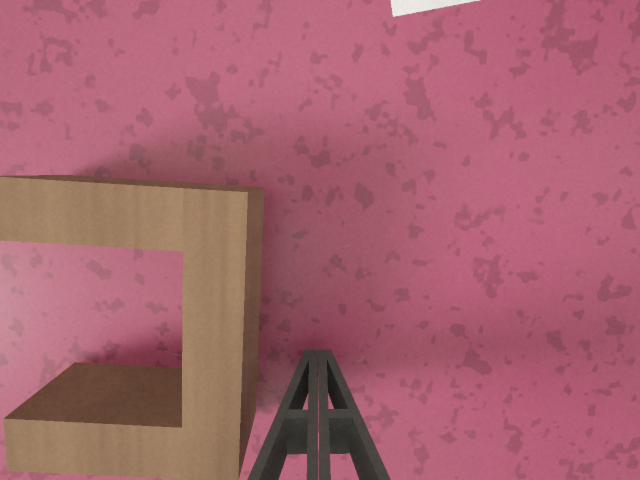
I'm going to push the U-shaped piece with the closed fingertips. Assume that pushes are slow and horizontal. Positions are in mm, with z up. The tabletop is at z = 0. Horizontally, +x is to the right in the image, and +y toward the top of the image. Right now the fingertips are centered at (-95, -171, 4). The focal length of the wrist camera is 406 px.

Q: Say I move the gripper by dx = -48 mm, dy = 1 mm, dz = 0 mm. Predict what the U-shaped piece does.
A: It slides, and turns clockwise by about 30° (seen from above).
